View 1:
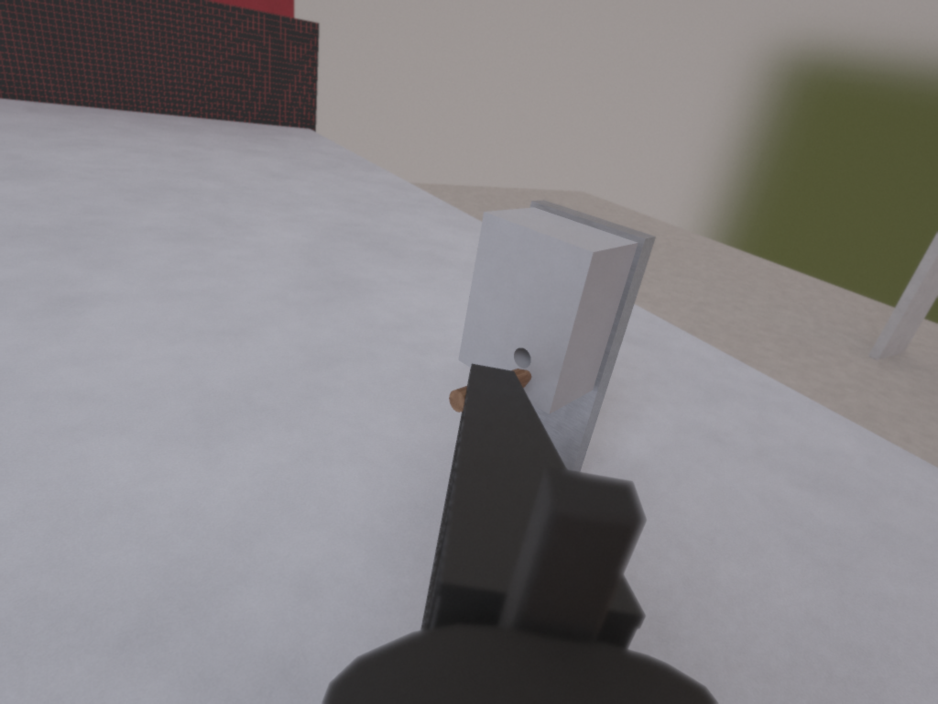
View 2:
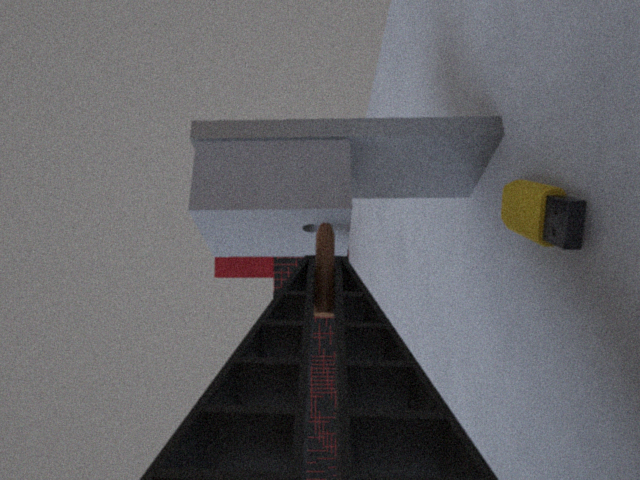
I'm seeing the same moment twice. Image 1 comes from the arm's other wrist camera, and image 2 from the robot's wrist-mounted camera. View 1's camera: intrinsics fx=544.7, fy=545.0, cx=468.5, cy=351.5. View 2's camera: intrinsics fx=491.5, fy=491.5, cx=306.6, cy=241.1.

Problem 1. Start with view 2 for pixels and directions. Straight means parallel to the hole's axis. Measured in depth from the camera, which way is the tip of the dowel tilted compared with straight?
Toward the camera
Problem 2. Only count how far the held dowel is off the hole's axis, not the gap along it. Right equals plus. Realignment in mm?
-5.0 mm
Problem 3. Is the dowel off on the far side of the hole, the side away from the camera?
No
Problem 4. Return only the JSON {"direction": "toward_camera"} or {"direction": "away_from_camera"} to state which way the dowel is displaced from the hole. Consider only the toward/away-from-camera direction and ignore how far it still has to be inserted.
{"direction": "toward_camera"}
